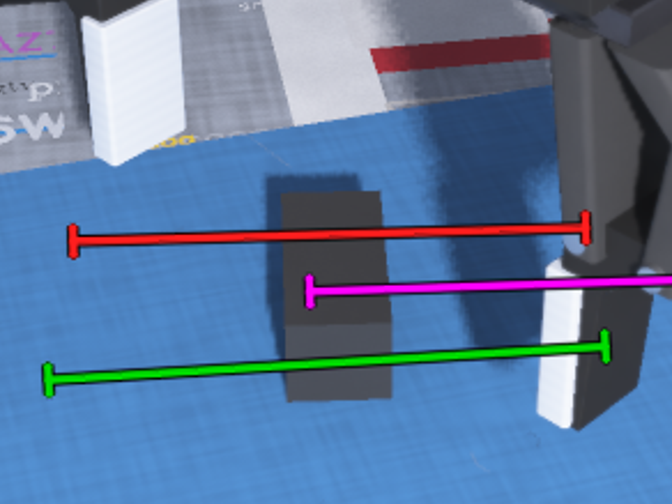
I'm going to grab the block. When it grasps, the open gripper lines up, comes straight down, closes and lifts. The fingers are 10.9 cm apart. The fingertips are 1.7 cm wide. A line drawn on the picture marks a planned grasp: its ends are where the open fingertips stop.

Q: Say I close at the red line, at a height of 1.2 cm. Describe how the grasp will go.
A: It's held firmly, and lifts cleanly.
